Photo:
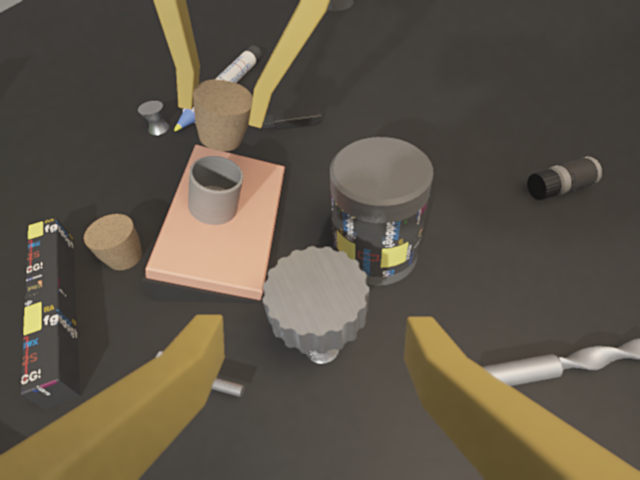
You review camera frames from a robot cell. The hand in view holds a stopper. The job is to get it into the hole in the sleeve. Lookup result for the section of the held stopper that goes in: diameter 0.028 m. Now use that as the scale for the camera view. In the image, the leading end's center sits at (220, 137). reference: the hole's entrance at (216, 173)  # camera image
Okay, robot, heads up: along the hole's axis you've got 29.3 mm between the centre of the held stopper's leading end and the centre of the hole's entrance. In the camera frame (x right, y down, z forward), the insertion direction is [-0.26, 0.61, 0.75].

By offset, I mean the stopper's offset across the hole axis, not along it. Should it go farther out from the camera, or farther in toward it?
Farther out from the camera, 2.3 mm.
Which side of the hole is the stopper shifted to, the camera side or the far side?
The camera side, 2.3 mm.
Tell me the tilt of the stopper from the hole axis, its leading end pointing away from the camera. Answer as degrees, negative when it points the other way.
0
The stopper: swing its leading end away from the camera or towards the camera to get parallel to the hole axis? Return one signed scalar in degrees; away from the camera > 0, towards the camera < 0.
0
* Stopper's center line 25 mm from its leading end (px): (223, 98)
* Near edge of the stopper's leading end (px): (218, 150)
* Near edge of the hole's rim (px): (214, 190)
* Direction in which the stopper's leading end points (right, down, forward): [-0.24, 0.61, 0.76]
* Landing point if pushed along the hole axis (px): (216, 175)
